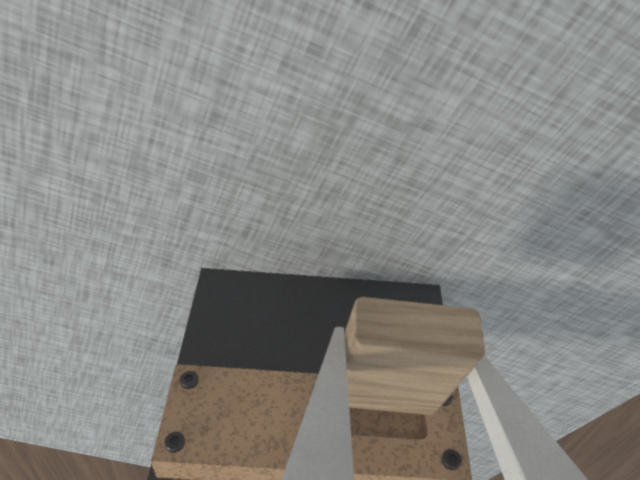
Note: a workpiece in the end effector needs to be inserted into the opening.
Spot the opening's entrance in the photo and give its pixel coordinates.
(375, 414)

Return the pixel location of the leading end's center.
(383, 389)

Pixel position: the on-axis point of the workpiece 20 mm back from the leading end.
(400, 360)

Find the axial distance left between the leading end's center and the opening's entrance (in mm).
13.6

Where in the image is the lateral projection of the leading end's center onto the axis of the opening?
(381, 392)

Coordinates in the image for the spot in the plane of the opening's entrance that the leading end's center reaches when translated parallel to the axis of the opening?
(377, 411)

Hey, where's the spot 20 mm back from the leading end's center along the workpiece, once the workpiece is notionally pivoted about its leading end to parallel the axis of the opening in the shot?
(395, 350)

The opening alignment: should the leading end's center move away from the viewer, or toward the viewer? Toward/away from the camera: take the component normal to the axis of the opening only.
toward

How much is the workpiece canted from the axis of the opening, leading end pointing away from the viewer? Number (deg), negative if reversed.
6.5

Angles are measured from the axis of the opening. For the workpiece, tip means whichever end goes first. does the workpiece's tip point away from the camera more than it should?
yes

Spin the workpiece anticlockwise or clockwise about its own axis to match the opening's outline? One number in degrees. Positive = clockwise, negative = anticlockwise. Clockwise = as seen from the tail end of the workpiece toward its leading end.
0.0
